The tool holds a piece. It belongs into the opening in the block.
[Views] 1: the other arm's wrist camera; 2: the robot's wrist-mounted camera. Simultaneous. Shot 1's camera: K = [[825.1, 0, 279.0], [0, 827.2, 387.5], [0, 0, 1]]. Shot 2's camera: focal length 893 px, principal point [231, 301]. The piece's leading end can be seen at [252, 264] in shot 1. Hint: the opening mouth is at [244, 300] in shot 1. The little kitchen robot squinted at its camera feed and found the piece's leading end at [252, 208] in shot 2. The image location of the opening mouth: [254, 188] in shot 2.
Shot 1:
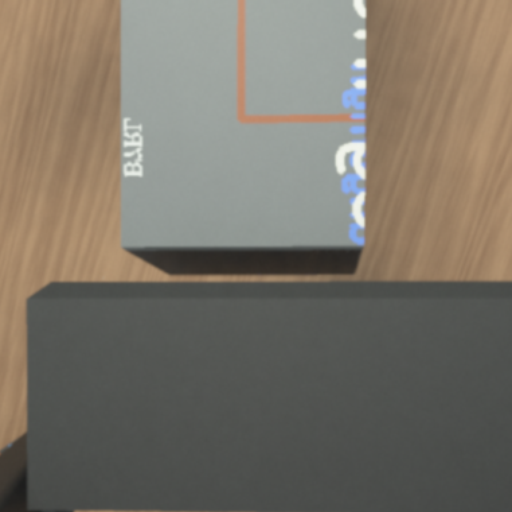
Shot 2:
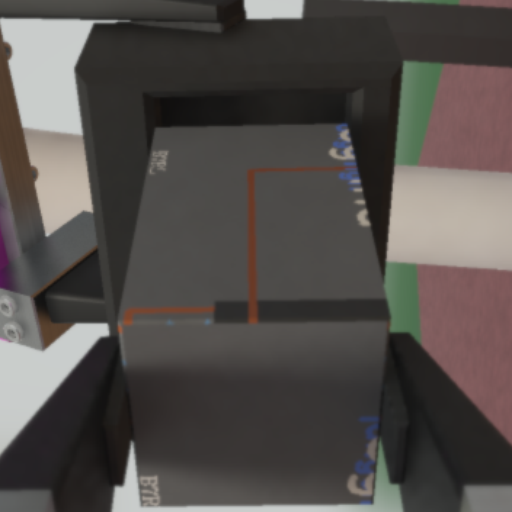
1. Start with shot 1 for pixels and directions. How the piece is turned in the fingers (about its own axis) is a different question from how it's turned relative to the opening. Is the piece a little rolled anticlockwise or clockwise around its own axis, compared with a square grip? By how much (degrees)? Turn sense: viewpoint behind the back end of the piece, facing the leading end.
0°

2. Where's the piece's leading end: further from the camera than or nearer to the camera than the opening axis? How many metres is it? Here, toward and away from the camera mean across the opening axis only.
nearer, 0.0006 m

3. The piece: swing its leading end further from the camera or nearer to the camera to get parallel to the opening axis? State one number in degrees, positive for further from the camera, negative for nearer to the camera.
0

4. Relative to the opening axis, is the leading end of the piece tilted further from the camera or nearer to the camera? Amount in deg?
0°

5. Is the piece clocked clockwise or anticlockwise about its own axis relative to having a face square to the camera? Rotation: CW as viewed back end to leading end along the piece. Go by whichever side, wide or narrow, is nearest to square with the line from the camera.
clockwise
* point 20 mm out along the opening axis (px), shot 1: [245, 174]
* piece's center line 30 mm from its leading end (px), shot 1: [253, 74]
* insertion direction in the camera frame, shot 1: [0.00, 1.00, 0.03]
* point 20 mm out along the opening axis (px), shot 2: [255, 241]
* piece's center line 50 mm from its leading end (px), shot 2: [254, 378]
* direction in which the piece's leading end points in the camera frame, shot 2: [0.01, -0.57, 0.82]
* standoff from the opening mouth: 0.0057 m
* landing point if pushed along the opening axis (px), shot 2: [251, 194]
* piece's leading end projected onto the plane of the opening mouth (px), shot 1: [252, 299]
